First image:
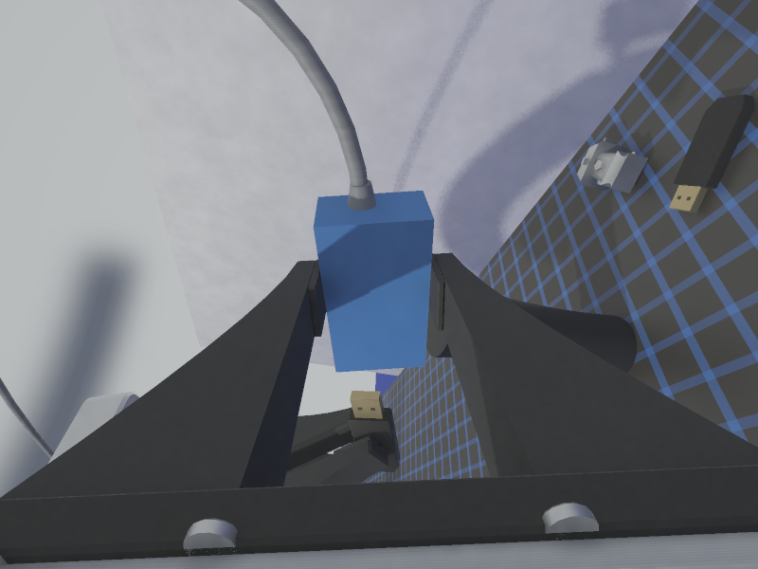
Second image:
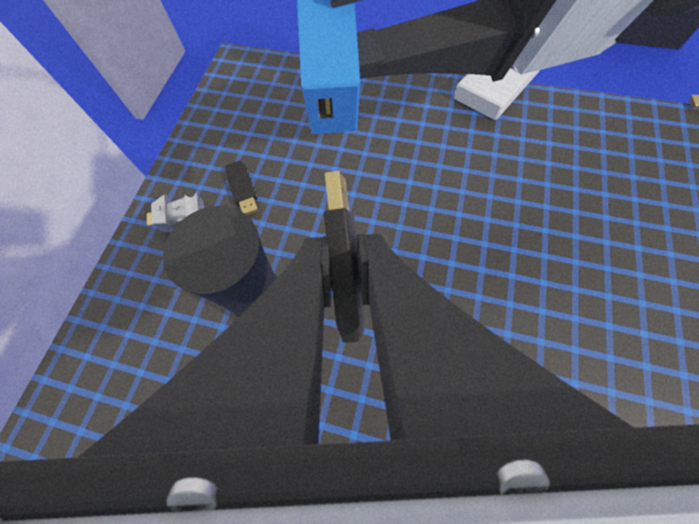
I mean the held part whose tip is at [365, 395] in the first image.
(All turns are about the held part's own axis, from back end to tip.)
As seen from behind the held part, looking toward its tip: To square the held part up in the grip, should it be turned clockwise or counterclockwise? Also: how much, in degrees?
Clockwise, 10°
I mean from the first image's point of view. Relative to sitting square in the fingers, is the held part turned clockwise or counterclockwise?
Clockwise
